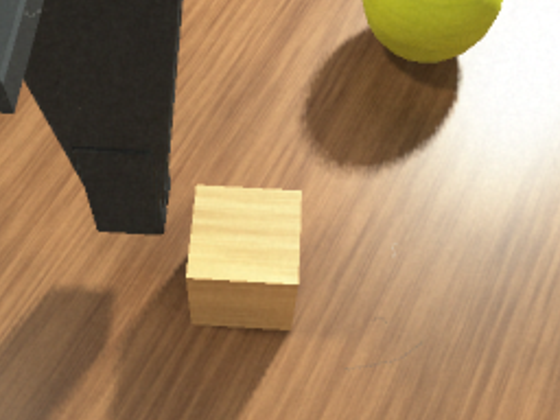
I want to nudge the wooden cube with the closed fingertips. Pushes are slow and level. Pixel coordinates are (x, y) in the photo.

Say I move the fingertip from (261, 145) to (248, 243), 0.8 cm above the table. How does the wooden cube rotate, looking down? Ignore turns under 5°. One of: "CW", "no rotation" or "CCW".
no rotation
